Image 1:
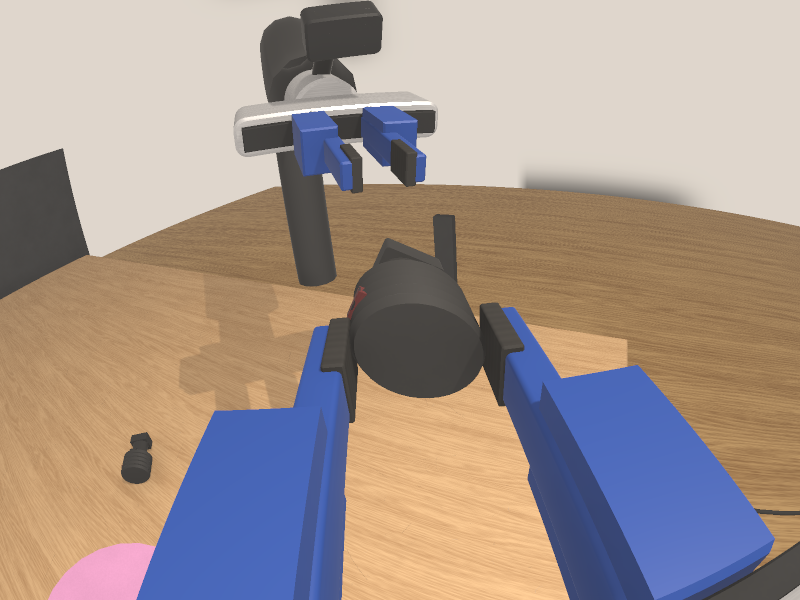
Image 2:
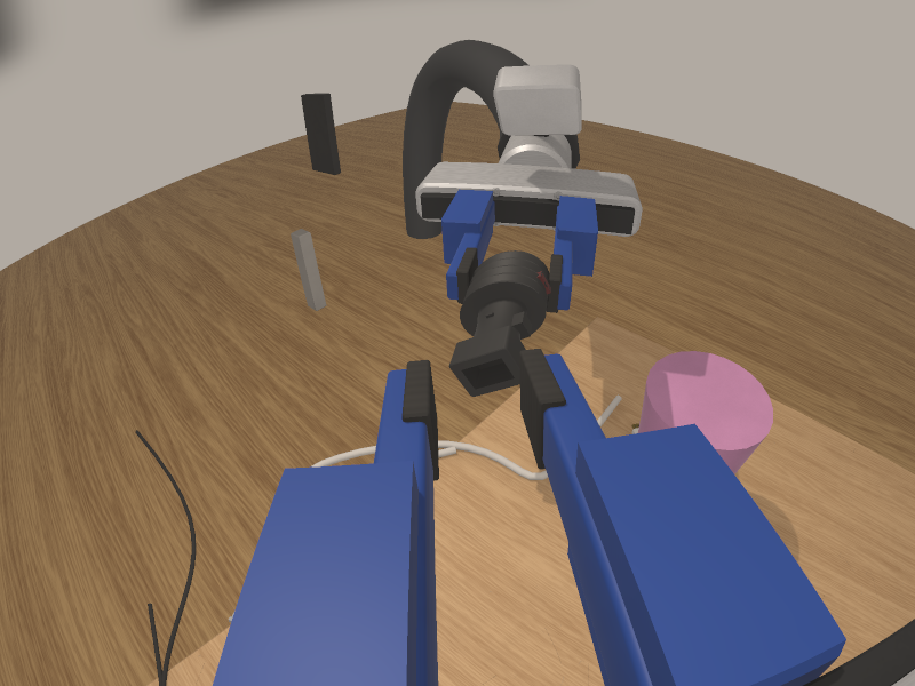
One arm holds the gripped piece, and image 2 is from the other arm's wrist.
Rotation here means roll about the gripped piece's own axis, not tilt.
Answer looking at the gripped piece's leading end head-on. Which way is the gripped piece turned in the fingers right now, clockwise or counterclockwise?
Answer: counterclockwise

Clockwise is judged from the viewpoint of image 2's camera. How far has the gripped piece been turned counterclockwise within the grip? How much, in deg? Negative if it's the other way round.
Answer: 29

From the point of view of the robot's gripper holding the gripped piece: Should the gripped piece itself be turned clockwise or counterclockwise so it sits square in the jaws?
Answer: counterclockwise

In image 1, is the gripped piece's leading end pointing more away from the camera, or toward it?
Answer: away

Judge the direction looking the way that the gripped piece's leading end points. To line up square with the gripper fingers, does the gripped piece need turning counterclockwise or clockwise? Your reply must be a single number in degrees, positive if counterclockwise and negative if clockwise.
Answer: 29
